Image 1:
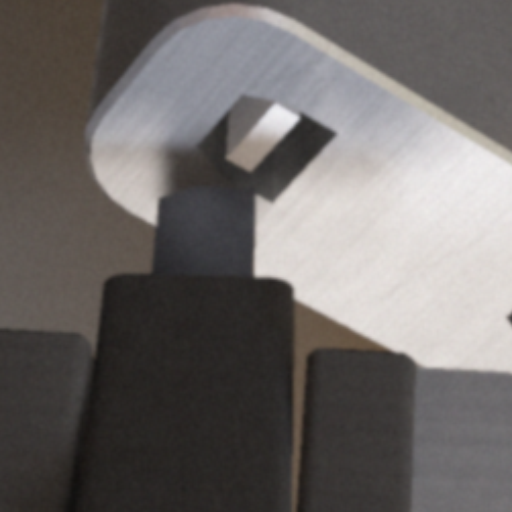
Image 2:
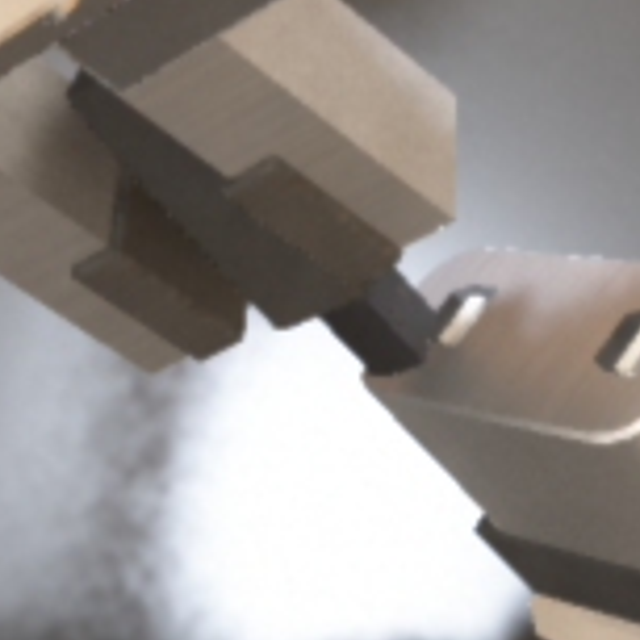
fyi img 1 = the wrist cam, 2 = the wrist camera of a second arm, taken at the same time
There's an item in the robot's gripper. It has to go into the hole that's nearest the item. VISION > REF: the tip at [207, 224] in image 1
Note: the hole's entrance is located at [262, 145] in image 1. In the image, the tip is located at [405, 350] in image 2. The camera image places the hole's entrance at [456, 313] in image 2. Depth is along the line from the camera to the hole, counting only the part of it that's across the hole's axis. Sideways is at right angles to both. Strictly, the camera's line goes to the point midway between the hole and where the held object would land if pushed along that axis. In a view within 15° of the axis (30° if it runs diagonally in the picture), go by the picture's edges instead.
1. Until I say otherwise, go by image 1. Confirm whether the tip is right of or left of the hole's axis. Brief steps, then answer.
Tip at [207, 224], hole at [262, 145]
Gap along the axis ≈ 2.3 mm
Pushed straight in, it lands at [208, 205]
Its miss has a component of 50.7 px left
Scale that way ≈ 13.22 px/mm
Offset = 50.7 / 13.22 = 3.8 mm
=> Left

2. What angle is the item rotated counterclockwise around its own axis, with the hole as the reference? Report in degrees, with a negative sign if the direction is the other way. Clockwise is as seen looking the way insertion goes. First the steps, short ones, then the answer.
Across its tip, its midline runs from [159, 223] to [255, 226]
Matched to the hole, that would run from [167, 203] to [247, 246]
So it's rolled about 34° counterclockwise
=> +34

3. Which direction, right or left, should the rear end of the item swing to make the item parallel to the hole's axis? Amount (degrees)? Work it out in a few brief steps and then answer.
Tip at [207, 224]
20 mm back along its center line: [195, 419]
If it were straight, that would be at [195, 419]
The difference has a component of 0.0 px left
At about 14.65 px/mm, that's 0.0 / 14.65 = 0.0 mm
Its rear end leans asin(0.0 / 20) = 0° that way
=> 0°

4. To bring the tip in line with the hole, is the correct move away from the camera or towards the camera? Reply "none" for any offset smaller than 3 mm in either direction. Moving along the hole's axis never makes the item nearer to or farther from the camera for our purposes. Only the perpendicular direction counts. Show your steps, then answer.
Image 1: tip at [207, 224], hole at [262, 145]
Image 2: tip at [405, 350], hole at [456, 313]
Let g be the gap along the axis, d the offset away from image 1's camera, and s the offset to the right in image 1
s ≈ -3.8 mm
In image 1 it looks 6.2 mm out along the axis: 0.63 g + 0.78 d + 0.02 s = 6.2
In image 2 it looks 0.7 mm out along the axis: 0.88 g - 0.39 d - 0.28 s = 0.7
Solving: g = 2.3 mm, d = 6.2 mm
=> Towards
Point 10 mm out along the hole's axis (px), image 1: [259, 234]
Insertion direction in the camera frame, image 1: [-0.02, -0.73, 0.69]
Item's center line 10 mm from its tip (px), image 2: [348, 289]
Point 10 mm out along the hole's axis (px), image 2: [401, 253]
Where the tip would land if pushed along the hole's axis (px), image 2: [418, 363]

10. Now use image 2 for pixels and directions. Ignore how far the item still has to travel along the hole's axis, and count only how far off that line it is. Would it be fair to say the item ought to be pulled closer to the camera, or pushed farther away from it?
pushed
